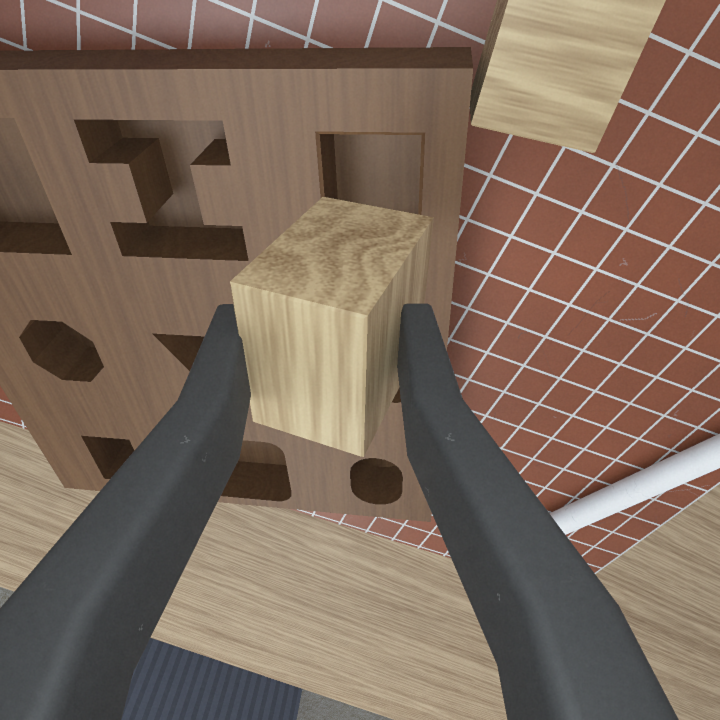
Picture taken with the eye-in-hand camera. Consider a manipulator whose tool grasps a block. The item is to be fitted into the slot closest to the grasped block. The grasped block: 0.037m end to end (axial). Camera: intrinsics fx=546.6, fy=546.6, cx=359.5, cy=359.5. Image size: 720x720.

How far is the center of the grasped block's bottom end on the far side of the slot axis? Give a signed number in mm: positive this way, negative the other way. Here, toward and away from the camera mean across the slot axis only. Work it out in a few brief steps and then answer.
Leading end at [374, 275], slot at [370, 200]
Gap along the axis ≈ 44.6 mm
Pushed straight in, it lands at [391, 192]
Its miss has a component of 12.7 px to the near side
Scale that way ≈ 3.3 px/mm
Offset = 12.7 / 3.3 = 3.8 mm
=> -3.8
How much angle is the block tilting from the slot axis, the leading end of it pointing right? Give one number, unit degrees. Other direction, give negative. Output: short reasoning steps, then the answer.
Leading end at [374, 275]
30 mm back along its center line: [317, 354]
If it were straight, that would be at [357, 362]
The difference has a component of 40.7 px left
At about 5.43 px/mm, that's 40.7 / 5.43 = 7.5 mm
Its rear end leans asin(7.5 / 30) = 14° that way, so its leading end points right
=> +14
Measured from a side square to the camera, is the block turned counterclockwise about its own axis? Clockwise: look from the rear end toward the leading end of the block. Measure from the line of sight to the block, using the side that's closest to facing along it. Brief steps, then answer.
Across its leading end, its midline runs from [327, 264] to [424, 286]
Square to the camera, that would run from [332, 244] to [416, 306]
So it's rolled about 29° counterclockwise
=> yes
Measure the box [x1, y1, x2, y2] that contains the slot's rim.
[319, 135, 421, 257]
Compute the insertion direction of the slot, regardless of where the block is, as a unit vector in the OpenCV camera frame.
[0.13, -0.65, 0.75]
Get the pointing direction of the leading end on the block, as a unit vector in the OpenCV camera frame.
[0.37, -0.60, 0.71]
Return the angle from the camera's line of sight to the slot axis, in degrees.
25 deg
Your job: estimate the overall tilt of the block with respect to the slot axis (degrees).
15 deg
